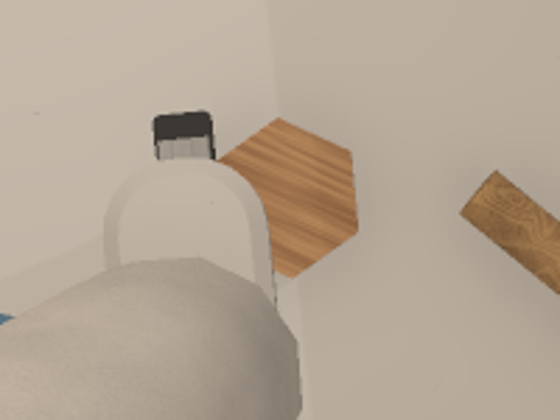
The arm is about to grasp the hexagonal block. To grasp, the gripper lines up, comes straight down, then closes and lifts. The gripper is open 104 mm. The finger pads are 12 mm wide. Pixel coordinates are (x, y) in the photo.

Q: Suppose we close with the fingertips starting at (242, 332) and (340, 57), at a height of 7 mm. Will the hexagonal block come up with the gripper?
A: Yes
